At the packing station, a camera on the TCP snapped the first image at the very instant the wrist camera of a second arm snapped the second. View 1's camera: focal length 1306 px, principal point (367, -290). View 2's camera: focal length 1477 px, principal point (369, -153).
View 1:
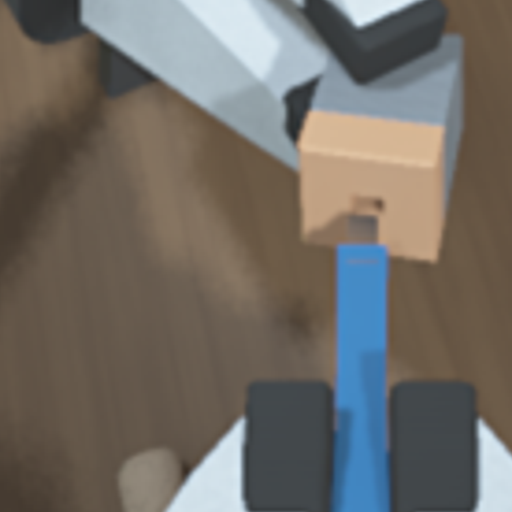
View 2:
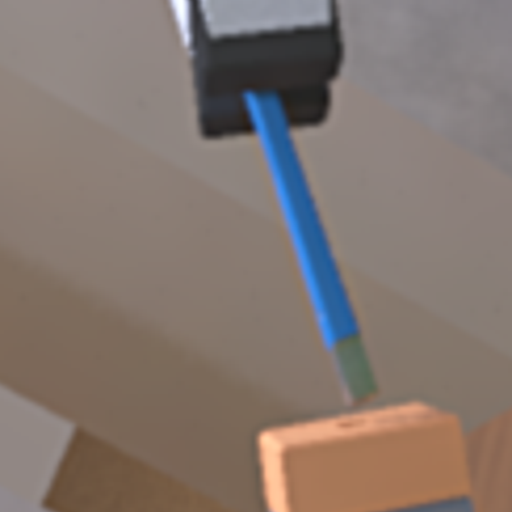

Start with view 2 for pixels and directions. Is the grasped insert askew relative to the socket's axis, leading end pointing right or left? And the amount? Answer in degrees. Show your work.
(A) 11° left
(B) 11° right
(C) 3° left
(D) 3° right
Leading end at (364, 400)
20 mm back along its center line: (293, 191)
If it were straight, that would be at (331, 175)
The difference has a component of 39.9 px left
At about 10.55 px/mm, that's 39.9 / 10.55 = 3.8 mm
Its rear end leans asin(3.8 / 20) = 11° that way, so its leading end points right
=> B
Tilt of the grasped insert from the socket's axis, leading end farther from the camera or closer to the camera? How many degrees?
10° closer
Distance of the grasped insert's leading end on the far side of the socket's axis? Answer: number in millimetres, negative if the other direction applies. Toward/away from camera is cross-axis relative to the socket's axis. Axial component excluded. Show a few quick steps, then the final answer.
View 2: leading end at (364, 400), socket at (354, 423)
View 1: leading end at (362, 224), socket at (367, 206)
Let g be the gap along the axis, d the offset away from view 2's camera, and s the offset to the right in view 2
s ≈ 1.2 mm
In view 2 it looks 1.8 mm out along the axis: 1.0 g + 0.09 d = 1.8
In view 1 it looks 0.0 mm across the axis (right is positive): 1.0 d + 0.06 s = 0.0
Solving: g = 1.8 mm, d = -0.1 mm
=> -0.1
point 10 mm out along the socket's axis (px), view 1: (349, 273)
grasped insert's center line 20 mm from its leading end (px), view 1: (361, 349)
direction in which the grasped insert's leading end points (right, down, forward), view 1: [0.00, -0.27, 0.96]
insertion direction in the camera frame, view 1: [0.20, -0.42, 0.89]
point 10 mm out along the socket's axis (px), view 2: (337, 308)
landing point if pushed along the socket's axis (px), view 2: (367, 421)
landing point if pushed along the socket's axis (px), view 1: (365, 213)
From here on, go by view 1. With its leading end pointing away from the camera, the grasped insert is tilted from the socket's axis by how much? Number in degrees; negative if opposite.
12
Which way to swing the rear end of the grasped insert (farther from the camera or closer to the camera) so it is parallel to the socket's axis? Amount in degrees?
12° farther
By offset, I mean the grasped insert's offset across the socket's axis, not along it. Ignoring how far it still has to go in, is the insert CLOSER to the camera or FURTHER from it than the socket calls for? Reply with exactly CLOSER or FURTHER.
FURTHER
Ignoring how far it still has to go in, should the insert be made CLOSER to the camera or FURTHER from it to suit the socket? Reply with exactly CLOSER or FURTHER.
CLOSER
